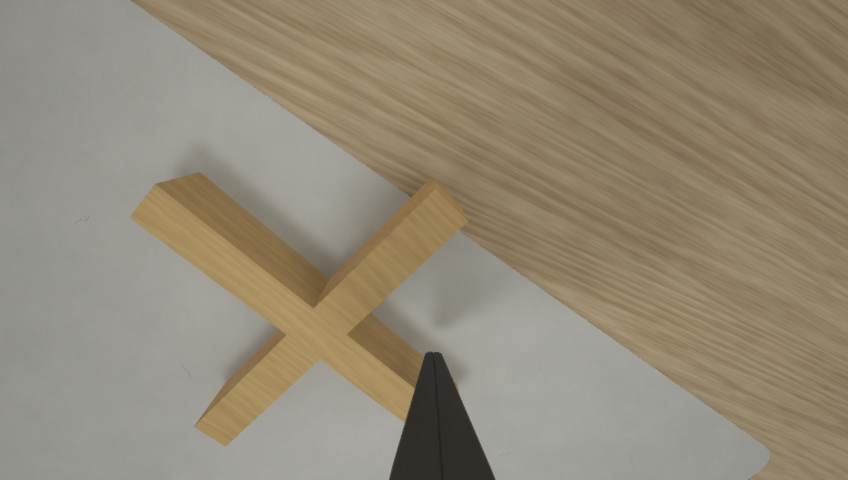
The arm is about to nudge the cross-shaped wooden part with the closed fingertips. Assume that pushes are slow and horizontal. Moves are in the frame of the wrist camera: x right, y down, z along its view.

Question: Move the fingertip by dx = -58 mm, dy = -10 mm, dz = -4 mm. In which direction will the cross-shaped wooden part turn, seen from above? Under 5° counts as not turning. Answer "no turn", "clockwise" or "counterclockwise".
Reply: clockwise
